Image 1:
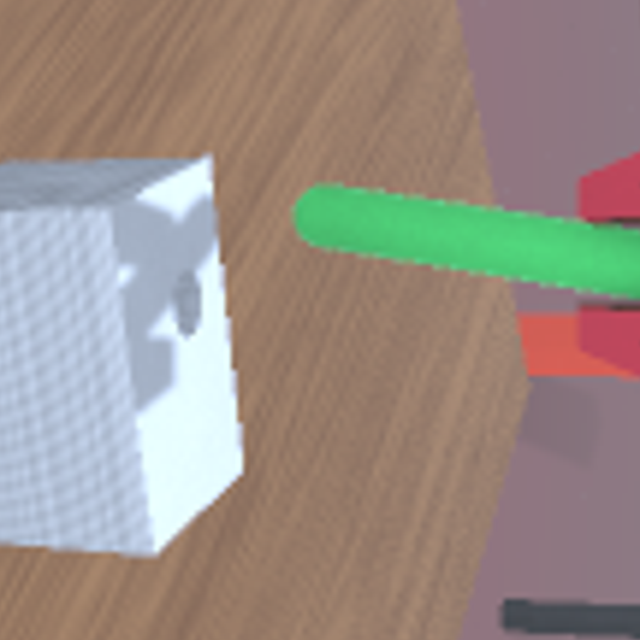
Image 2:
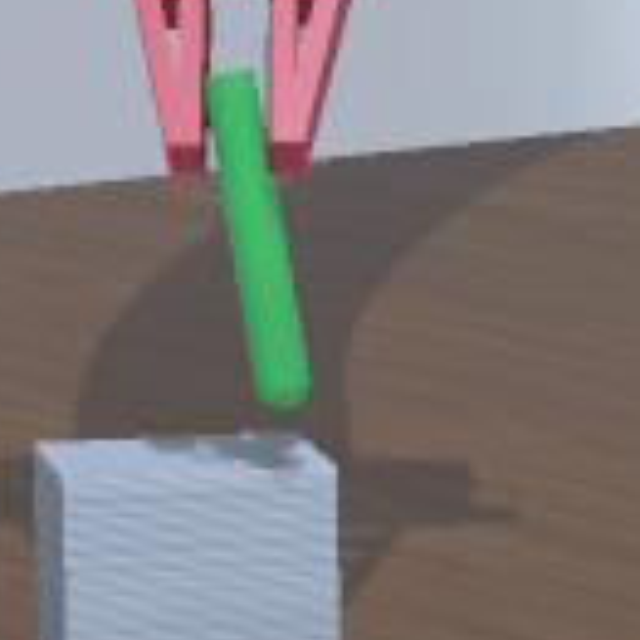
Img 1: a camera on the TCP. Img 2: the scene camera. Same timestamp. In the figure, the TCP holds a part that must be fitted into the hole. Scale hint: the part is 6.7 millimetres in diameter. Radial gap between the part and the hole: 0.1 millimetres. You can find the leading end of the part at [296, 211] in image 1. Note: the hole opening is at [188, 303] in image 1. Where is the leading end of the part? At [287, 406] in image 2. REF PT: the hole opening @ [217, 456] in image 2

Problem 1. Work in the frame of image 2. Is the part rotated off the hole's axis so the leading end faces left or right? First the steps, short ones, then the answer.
Leading end at [287, 406]
30 mm back along its center line: [246, 174]
If it were straight, that would be at [281, 173]
The difference has a component of 35.6 px left
At about 8.04 px/mm, that's 35.6 / 8.04 = 4.4 mm
Its rear end leans asin(4.4 / 30) = 8° that way, so its leading end points right
Answer: Right
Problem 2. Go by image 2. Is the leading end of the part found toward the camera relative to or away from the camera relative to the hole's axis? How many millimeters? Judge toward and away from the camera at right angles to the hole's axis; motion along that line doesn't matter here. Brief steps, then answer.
Image 2: leading end at [287, 406], hole at [217, 456]
Image 1: leading end at [296, 211], hole at [188, 303]
Let g be the gap along the axis, d the offset away from image 2's camera, and s the offset to the right in image 2
s ≈ 9.0 mm
In image 2 it looks 6.3 mm out along the axis: 0.98 g + 0.2 d = 6.3
In image 1 it looks 11.3 mm out along the axis: 0.91 g - 0.42 d - 0.03 s = 11.3
Solving: g = 8.4 mm, d = -9.4 mm
Answer: Toward, 9.4 mm
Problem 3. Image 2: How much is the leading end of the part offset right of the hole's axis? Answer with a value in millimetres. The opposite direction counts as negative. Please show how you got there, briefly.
Leading end at [287, 406], hole at [217, 456]
Gap along the axis ≈ 8.4 mm
Pushed straight in, it lands at [288, 470]
Its miss has a component of 71.2 px right
Scale that way ≈ 7.9 px/mm
Offset = 71.2 / 7.9 = 9.0 mm
Answer: 9.0
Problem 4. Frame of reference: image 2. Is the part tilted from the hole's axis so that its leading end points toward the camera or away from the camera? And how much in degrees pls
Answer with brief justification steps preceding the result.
If it were straight, the part would be seen about 79° from end-on
It's seen about 84° from end-on
Its rear end leans 84 - 79 = 5° away from the camera, so its leading end points toward the camera
Answer: Toward, 5 degrees
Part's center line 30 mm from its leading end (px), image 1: [571, 254]
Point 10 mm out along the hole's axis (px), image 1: [279, 304]
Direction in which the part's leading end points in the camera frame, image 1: [-0.90, -0.15, 0.40]
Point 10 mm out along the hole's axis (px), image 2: [215, 381]
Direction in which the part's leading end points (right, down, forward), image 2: [0.17, 0.98, 0.00]
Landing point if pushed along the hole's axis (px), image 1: [223, 212]
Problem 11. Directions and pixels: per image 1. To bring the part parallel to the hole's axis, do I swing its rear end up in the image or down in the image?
Up
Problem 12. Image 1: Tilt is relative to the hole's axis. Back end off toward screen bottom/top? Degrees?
Toward screen bottom, 9°
